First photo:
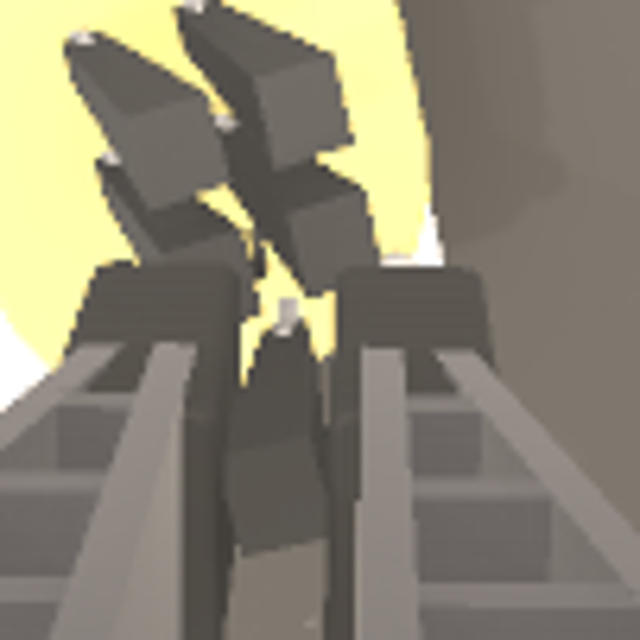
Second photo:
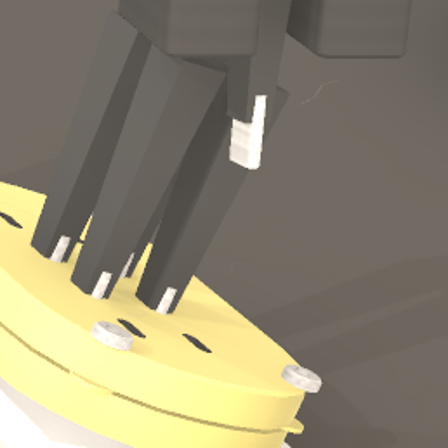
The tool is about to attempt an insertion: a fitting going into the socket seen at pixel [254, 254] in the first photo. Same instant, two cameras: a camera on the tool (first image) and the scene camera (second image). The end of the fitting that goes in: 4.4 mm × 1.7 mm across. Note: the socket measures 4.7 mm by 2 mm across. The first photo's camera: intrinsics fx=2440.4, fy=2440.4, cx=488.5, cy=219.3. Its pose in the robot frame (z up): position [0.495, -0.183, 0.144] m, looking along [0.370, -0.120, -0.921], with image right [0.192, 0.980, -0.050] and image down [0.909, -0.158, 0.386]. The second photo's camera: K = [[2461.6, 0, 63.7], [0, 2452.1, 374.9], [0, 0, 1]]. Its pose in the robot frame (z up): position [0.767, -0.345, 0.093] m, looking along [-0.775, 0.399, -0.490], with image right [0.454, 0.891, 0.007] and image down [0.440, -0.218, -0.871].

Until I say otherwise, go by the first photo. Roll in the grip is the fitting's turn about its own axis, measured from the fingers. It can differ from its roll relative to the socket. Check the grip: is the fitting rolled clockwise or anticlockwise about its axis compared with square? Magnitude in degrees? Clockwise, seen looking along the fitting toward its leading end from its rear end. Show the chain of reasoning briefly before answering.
Across its leading end, its midline runs from [281, 326] to [304, 321]
Square in the fingers, that would run from [281, 323] to [304, 324]
So it's rolled about 15° anticlockwise
=> Anticlockwise, 15°

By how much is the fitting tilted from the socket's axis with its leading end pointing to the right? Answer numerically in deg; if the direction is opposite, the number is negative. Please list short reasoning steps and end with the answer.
Leading end at [293, 324]
30 mm back along its center line: [277, 479]
If it were straight, that would be at [438, 480]
The difference has a component of 153.3 px to the left
At about 15.76 px/mm, that's 153.3 / 15.76 = 9.7 mm
Its rear end leans asin(9.7 / 30) = 19° that way, so its leading end points to the right
=> +19

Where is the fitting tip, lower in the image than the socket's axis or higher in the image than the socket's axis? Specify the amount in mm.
Higher, 1.3 mm

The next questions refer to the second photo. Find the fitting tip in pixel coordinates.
[244, 163]

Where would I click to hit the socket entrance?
[197, 343]

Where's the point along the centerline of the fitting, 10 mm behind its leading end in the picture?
[253, 71]

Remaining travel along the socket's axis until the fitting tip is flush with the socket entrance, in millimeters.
20.2 mm

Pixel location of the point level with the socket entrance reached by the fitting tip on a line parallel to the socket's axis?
[169, 331]

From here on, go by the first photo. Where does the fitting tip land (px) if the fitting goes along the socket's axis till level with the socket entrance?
[217, 242]
